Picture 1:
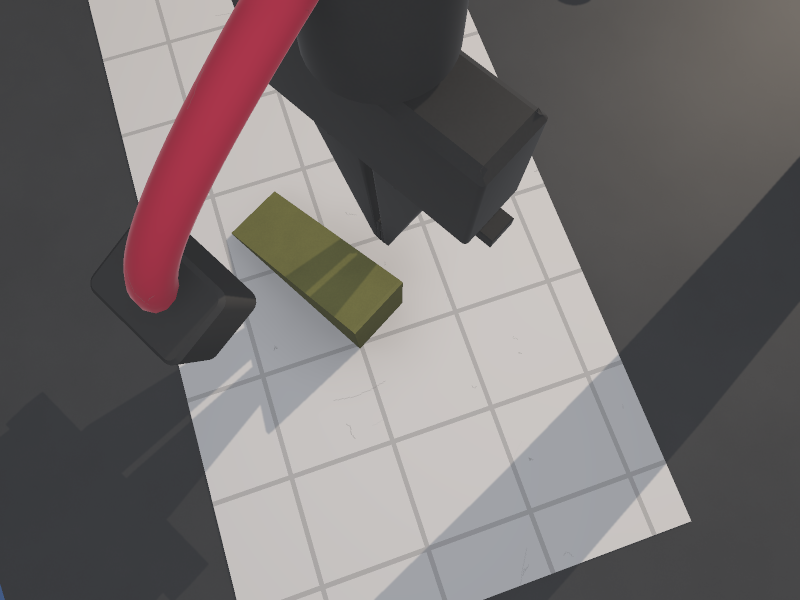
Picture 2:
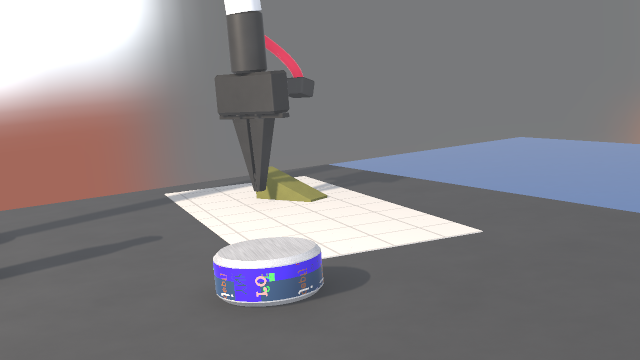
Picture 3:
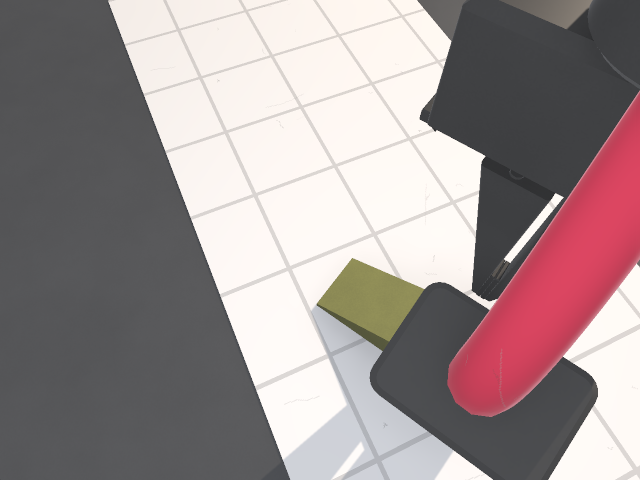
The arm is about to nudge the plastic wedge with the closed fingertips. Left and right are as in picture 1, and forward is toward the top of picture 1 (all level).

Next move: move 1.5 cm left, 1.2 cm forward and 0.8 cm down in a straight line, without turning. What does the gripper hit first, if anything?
Nothing
